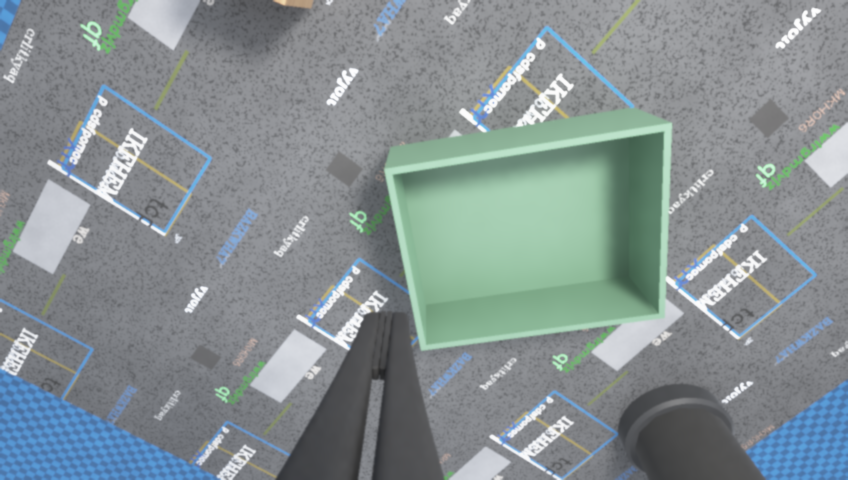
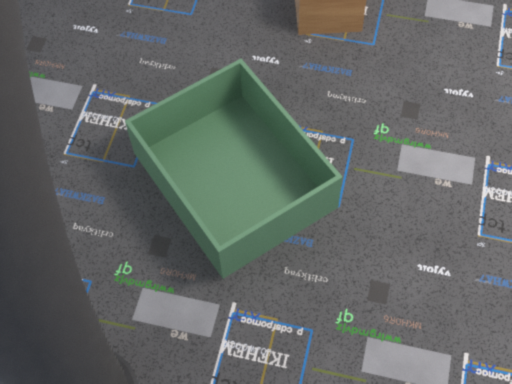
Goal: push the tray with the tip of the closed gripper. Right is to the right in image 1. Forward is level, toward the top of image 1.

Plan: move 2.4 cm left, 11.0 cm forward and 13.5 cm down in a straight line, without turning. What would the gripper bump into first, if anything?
Nothing
